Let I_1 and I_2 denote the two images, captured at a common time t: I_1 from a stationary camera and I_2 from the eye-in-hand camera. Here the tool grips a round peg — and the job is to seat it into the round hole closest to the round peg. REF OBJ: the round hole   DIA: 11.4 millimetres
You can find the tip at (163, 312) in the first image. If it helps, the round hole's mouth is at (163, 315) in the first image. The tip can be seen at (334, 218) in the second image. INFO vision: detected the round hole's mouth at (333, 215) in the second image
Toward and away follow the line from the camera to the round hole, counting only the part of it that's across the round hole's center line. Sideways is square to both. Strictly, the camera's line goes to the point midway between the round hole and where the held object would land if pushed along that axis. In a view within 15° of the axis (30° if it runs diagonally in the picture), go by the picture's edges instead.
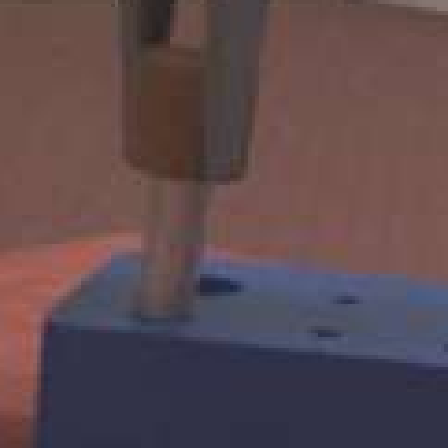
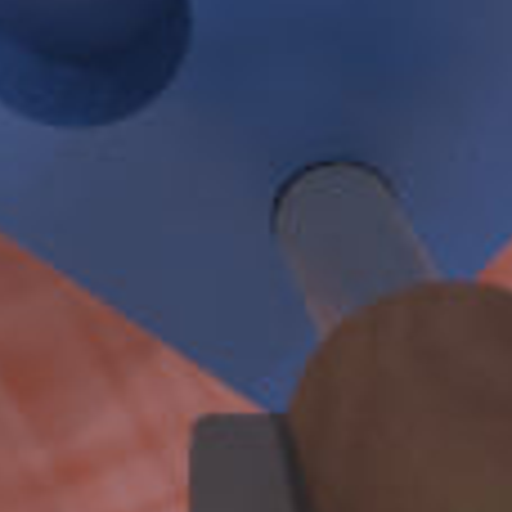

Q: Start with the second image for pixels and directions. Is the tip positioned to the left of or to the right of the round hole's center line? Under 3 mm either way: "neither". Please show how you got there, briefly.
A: Tip at (334, 218), round hole at (333, 215)
Gap along the axis ≈ 0.5 mm
Pushed straight in, it lands at (333, 215)
Its miss has a component of 0.6 px left
Scale that way ≈ 11.25 px/mm
Offset = 0.6 / 11.25 = 0.1 mm
So: neither

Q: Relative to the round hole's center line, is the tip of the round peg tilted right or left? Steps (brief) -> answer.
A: Tip at (334, 218)
30 mm back along its center line: (450, 442)
If it were straight, that would be at (422, 452)
The difference has a component of 30.8 px right
At about 14.42 px/mm, that's 30.8 / 14.42 = 2.1 mm
Its rear end leans asin(2.1 / 30) = 4° that way, so its tip points left
So: left

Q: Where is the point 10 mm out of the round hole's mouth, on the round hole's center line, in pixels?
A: (358, 280)

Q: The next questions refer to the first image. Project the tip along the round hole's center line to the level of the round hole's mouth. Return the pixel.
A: (163, 315)
